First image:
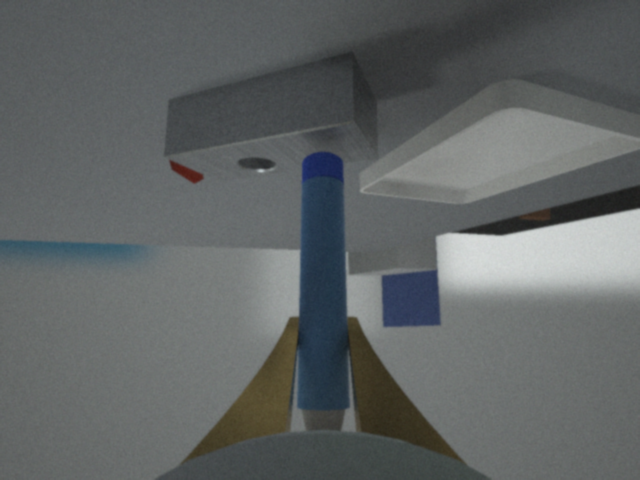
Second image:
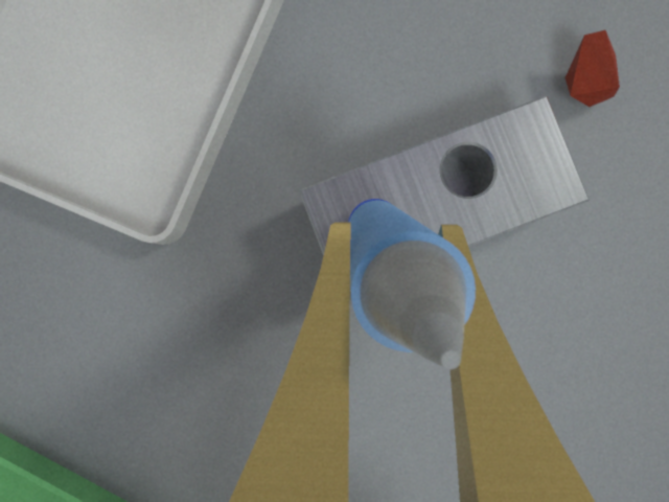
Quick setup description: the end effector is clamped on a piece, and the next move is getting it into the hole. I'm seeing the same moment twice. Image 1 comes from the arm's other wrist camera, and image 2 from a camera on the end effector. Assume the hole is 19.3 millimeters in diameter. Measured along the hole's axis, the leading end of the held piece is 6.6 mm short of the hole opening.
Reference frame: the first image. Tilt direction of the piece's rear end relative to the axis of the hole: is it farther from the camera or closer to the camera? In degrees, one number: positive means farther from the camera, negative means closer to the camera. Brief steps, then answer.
If it were straight, the piece would be seen about 69° from end-on
It's seen about 58° from end-on
Its rear end leans 69 - 58 = 11° closer to the camera, so its leading end points farther from the camera
So: -11
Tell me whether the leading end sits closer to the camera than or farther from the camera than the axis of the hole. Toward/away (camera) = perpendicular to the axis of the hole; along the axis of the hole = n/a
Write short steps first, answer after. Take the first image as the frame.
The first image: leading end at (322, 162), hole at (257, 165)
The second image: leading end at (374, 225), hole at (468, 170)
Let g be the gap along the axis, d the offset away from the first image's camera, and s the offset to the right in the first image
s ≈ 31.7 mm
In the first image it looks -3.3 mm out along the axis: 0.94 g + 0.34 d - 0.03 s = -3.3
In the second image it looks -5.7 mm across the axis (down is positive): -0.69 d - 0.72 s = -5.7
Solving: g = 6.5 mm, d = -24.8 mm
So: closer
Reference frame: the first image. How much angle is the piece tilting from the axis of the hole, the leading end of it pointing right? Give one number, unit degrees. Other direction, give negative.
1
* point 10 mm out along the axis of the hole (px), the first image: (256, 183)
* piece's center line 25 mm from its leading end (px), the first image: (322, 211)
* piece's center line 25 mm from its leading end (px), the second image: (379, 233)
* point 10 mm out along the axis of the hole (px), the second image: (475, 164)
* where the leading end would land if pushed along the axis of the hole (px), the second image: (373, 227)
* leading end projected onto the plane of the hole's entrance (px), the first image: (322, 148)
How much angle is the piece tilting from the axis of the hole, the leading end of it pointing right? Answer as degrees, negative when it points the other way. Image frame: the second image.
0
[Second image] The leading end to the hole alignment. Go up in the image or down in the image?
up
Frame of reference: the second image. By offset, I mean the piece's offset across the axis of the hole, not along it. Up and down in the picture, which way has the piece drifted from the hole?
Down
